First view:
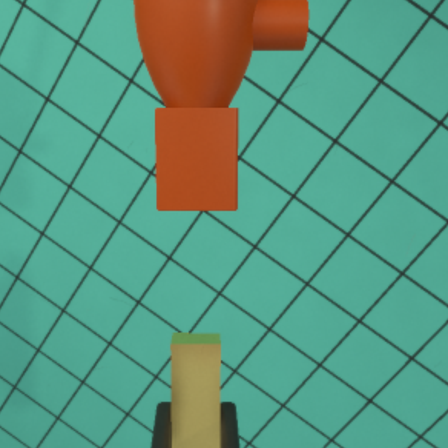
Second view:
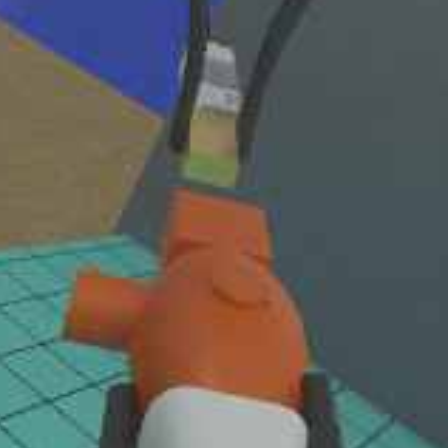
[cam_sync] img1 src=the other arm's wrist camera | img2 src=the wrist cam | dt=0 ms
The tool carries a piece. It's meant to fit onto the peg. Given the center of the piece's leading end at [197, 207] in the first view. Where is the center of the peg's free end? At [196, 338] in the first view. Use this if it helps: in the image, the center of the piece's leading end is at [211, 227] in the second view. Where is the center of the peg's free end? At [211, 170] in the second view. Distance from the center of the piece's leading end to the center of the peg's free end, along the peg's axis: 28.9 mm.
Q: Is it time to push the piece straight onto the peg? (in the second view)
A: Yes. It's lined up and straight, so guide it straight on.
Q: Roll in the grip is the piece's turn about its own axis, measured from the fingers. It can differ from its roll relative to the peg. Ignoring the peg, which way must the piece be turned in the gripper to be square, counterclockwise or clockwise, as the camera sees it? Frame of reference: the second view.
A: It must be turned counterclockwise in the gripper.
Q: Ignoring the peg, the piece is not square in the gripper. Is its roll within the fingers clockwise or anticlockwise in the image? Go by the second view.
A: Clockwise
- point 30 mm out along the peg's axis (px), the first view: [195, 202]
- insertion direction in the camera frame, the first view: [0.00, 0.98, 0.18]
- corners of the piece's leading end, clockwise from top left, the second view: [175, 187], [264, 208], [247, 266], [159, 247]
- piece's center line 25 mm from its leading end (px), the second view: [215, 296]
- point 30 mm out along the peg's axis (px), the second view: [214, 230]
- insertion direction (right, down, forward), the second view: [-0.06, -0.23, 0.97]
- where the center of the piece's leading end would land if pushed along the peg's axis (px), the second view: [209, 169]
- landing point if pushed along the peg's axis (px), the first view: [197, 338]
